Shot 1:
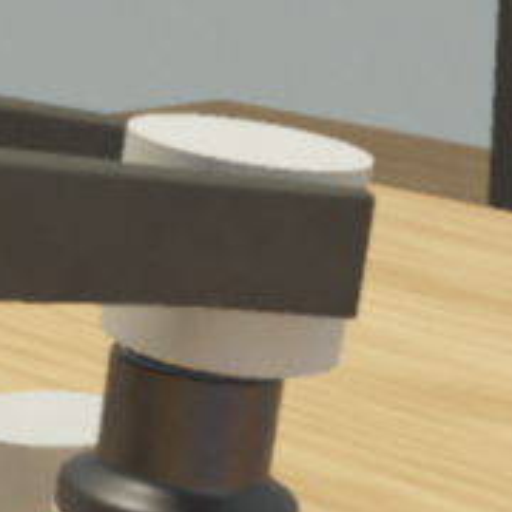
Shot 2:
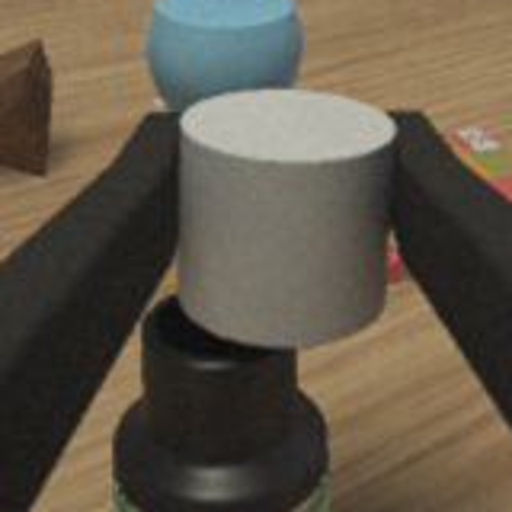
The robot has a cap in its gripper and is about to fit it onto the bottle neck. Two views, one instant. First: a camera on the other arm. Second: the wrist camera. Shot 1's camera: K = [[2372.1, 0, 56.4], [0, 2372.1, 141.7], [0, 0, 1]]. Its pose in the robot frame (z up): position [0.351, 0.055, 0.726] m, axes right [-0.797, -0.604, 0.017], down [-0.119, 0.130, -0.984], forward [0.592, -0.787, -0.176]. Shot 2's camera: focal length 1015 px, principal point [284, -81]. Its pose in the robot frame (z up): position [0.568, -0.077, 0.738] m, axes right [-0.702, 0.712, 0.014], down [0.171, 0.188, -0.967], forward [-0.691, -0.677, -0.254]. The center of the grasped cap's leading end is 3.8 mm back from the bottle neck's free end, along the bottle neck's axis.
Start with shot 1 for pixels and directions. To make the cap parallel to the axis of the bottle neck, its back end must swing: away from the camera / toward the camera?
Away
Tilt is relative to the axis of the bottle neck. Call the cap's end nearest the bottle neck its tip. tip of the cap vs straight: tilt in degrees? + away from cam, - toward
+2°
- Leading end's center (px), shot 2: [281, 291]
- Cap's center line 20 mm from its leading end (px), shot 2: [287, 140]
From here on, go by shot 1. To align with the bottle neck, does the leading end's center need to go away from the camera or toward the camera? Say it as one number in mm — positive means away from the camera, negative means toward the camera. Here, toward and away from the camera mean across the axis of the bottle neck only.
8
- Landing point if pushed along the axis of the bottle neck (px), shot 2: [282, 319]
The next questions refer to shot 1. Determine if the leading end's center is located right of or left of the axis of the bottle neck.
Right
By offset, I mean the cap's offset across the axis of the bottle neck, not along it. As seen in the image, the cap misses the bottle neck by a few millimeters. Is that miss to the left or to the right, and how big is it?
To the right, 2 mm
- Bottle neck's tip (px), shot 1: [198, 356]
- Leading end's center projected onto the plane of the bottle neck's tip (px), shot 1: [213, 375]
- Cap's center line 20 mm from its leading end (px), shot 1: [247, 162]
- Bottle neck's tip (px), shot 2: [219, 320]
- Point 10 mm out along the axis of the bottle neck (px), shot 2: [218, 245]
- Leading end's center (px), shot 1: [218, 341]
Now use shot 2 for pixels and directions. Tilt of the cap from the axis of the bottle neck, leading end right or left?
Left
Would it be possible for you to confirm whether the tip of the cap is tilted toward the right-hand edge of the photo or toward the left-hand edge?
It is tilted toward the left-hand edge.
